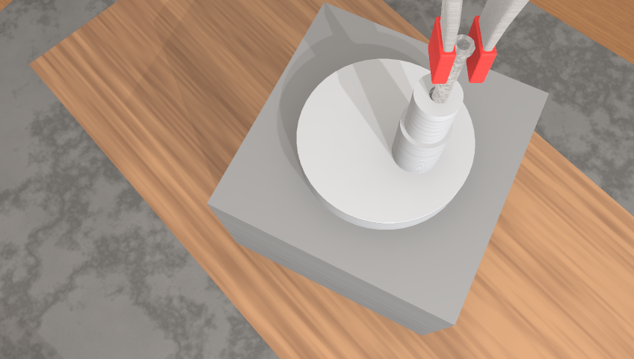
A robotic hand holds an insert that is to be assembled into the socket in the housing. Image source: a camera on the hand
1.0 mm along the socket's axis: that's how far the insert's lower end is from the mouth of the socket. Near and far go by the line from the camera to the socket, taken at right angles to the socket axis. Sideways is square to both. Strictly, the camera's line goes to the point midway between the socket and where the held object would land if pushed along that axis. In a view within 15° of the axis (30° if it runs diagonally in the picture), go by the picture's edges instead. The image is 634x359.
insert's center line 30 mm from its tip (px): (460, 51)
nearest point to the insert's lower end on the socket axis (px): (438, 93)
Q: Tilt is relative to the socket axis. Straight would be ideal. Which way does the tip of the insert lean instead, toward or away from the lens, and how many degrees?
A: Toward the lens, 6°
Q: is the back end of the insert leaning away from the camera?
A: yes
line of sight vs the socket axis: 30°
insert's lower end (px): (439, 97)
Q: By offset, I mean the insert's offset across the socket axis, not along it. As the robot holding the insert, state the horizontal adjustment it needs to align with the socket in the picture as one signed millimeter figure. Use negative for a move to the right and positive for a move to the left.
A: +0.8 mm
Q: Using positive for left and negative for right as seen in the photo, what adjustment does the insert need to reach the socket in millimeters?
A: +0.8 mm
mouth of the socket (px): (438, 94)
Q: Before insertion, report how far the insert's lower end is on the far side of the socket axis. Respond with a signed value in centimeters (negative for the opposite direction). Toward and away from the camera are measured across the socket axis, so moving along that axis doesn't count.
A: -0.16
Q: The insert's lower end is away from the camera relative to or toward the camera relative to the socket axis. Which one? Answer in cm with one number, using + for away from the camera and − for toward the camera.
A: -0.16
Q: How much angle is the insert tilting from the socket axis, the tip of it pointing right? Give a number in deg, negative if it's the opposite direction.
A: -1
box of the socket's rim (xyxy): [429, 86, 447, 102]
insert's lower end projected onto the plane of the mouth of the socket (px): (439, 98)
